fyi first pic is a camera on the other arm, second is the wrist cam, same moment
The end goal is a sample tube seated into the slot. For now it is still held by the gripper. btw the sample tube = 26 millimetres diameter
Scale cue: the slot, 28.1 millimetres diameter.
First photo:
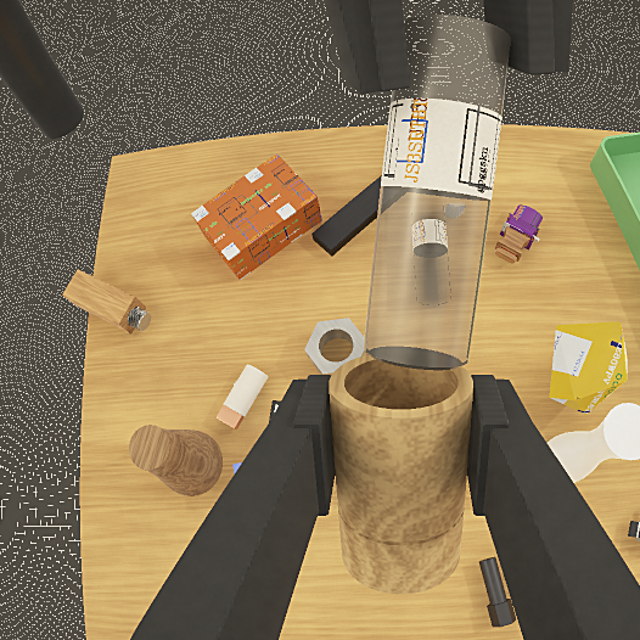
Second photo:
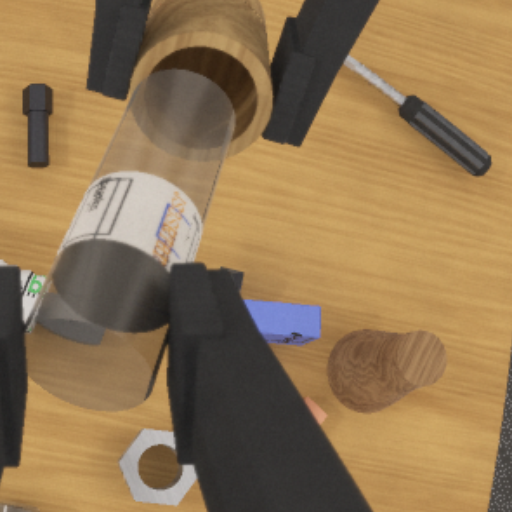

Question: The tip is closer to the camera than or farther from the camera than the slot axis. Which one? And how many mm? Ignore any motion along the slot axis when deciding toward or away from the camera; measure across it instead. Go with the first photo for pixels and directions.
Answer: farther, 2 mm
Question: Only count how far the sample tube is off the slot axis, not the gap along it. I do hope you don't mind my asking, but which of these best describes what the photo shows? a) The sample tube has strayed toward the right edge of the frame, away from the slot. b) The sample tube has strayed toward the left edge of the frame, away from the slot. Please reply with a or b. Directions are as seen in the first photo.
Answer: a
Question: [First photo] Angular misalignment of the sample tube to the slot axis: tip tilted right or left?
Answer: left
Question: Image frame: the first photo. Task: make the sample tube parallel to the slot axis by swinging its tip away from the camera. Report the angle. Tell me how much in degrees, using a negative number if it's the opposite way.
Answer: +12
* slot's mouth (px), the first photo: (401, 380)
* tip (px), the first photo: (415, 357)
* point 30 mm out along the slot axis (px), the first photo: (401, 263)
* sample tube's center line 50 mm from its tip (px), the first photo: (441, 153)
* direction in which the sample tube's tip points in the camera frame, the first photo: [-0.11, 0.93, 0.35]
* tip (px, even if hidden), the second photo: (183, 112)
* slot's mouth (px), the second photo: (200, 99)
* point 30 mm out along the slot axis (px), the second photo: (195, 154)
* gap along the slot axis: 5 mm
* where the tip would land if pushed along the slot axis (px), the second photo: (184, 103)
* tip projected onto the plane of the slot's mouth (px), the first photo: (415, 376)
